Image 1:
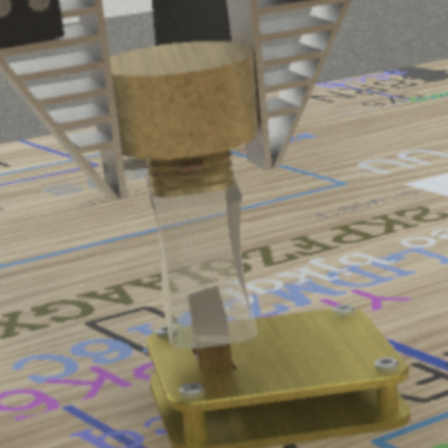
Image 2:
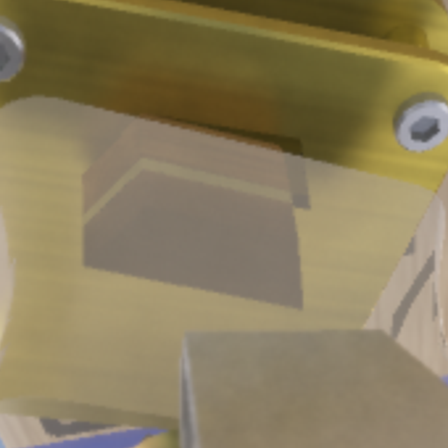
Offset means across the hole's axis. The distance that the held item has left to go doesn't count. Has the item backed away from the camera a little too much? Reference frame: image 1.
No
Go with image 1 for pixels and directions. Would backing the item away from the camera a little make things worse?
No
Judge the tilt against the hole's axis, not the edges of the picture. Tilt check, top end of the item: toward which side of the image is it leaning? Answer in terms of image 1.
Left
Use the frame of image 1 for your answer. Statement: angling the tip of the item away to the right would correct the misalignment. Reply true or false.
false
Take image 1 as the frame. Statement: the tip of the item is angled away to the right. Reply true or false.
true
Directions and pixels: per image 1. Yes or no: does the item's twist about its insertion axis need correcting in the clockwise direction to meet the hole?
No
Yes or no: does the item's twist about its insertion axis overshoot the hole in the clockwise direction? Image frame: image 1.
Yes
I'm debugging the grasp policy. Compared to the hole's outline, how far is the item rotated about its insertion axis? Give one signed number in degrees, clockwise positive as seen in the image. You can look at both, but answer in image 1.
4°
